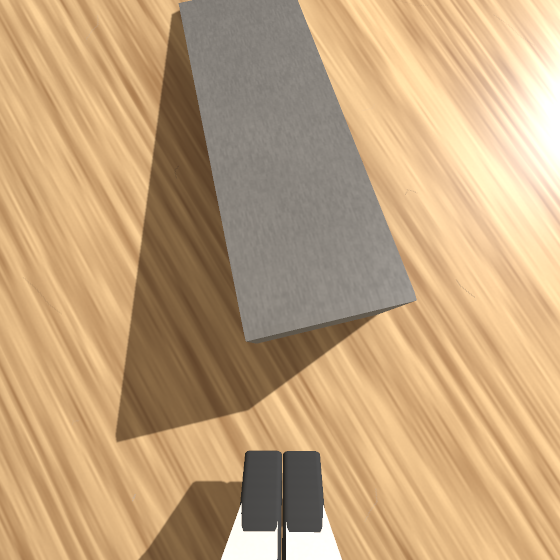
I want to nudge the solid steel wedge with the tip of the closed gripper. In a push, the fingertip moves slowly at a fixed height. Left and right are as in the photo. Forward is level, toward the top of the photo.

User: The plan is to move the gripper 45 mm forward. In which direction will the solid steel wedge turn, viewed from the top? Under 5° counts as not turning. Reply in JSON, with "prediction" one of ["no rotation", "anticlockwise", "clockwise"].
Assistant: {"prediction": "no rotation"}

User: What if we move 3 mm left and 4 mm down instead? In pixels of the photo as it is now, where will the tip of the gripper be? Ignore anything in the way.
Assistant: (270, 470)

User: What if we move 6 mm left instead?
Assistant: (259, 474)
